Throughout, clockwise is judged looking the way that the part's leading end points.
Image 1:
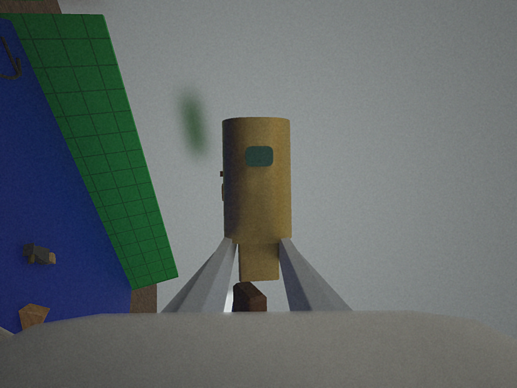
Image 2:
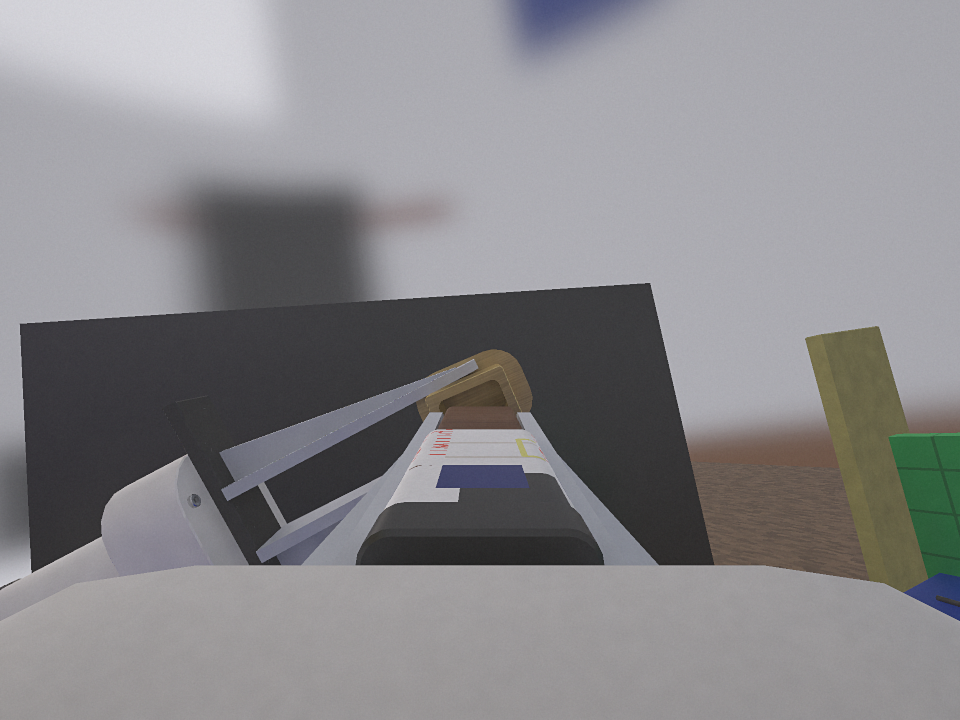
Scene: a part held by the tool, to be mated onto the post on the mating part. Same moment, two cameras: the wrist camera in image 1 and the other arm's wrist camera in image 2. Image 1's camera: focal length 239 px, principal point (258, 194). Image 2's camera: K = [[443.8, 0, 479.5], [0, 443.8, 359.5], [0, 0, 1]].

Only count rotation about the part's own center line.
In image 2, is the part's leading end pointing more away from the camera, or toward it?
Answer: toward

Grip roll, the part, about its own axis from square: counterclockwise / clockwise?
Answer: counterclockwise

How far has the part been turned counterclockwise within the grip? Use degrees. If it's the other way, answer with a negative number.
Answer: 4
